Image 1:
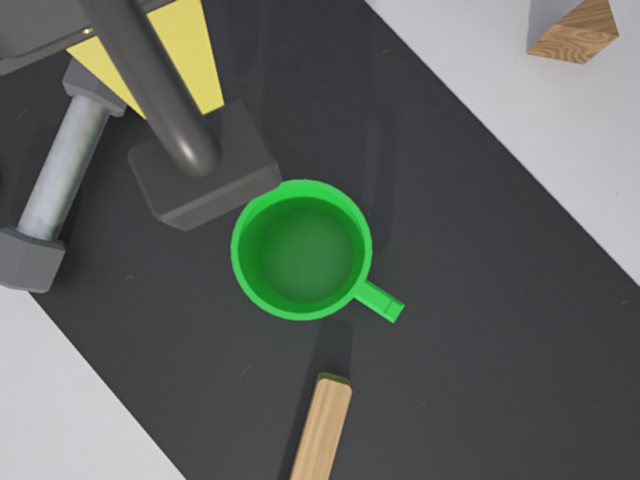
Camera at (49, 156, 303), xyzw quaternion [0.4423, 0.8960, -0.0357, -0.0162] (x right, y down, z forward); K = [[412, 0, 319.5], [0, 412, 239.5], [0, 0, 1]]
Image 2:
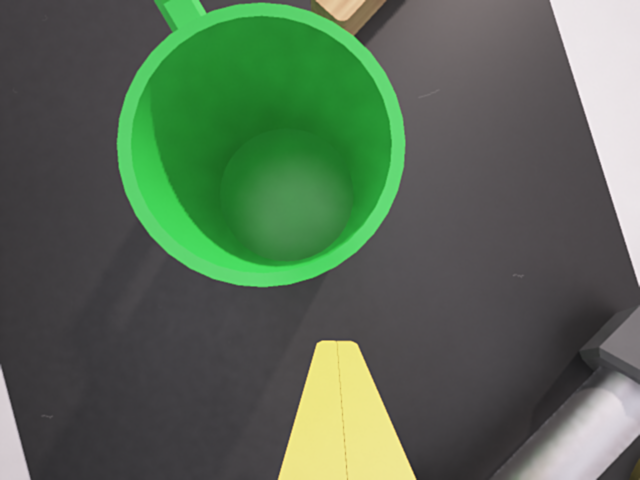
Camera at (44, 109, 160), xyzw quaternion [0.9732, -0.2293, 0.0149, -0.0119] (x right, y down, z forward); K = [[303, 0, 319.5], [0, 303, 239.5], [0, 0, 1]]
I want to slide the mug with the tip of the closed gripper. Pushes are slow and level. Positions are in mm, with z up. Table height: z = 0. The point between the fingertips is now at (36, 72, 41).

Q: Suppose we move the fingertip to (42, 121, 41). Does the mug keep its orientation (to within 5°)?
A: Yes

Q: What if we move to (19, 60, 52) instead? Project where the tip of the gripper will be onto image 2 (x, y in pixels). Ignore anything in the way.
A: (312, 406)

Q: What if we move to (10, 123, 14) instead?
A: (235, 256)
